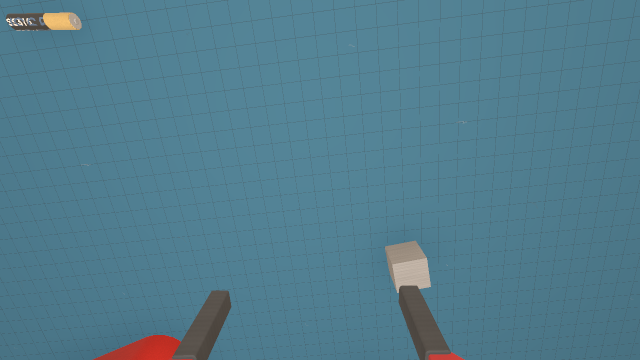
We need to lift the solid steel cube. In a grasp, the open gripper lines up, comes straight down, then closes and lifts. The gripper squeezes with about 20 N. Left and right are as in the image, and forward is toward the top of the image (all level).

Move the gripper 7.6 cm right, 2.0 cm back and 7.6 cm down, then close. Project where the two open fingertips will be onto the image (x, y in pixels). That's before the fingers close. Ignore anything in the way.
(351, 255) and (463, 252)

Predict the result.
It's held firmly, and lifts cleanly.
